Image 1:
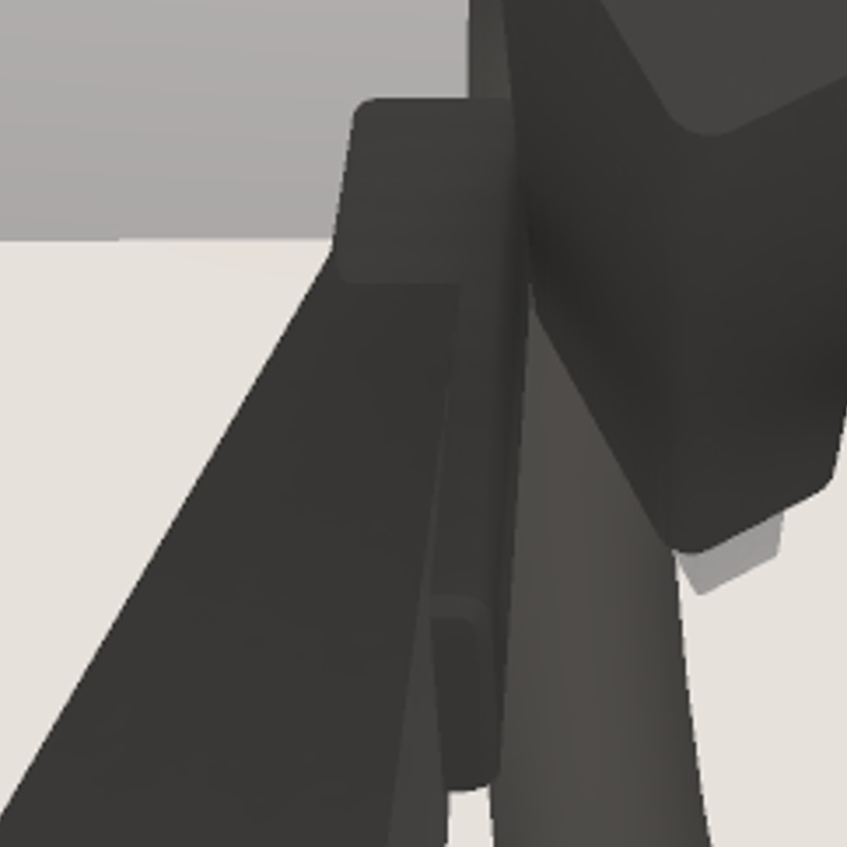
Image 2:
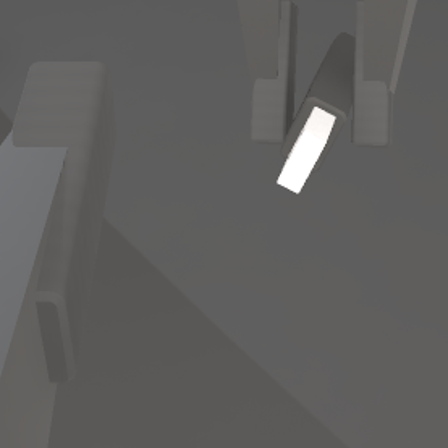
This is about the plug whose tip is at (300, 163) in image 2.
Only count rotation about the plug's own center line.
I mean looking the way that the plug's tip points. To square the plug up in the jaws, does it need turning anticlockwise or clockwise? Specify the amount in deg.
28° clockwise

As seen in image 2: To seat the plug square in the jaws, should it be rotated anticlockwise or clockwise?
Anticlockwise

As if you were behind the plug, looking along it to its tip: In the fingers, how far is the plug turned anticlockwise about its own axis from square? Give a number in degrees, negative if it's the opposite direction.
28
